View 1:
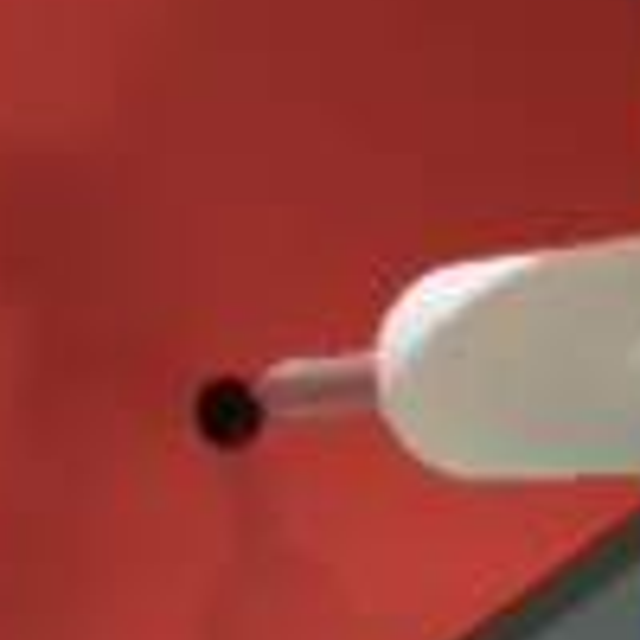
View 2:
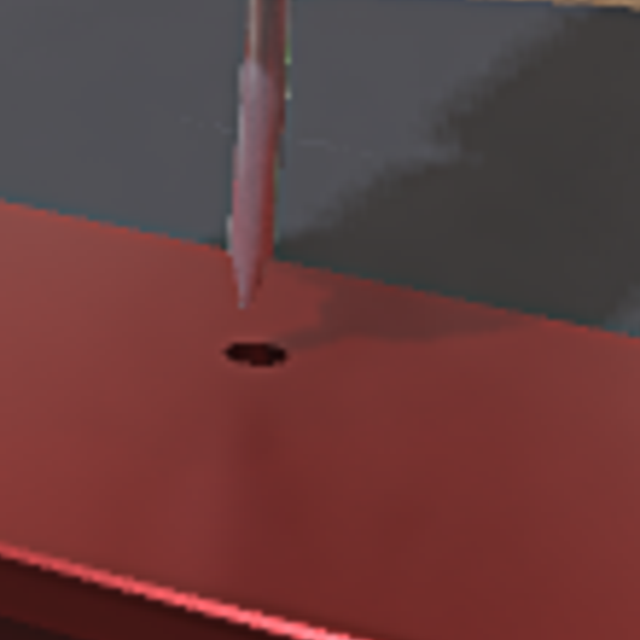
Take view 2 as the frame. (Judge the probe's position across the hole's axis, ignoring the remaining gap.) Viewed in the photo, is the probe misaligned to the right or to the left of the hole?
Left
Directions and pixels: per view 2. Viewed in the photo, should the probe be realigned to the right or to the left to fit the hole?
Right
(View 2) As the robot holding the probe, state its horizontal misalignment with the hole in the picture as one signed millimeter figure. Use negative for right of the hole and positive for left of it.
+0.8 mm
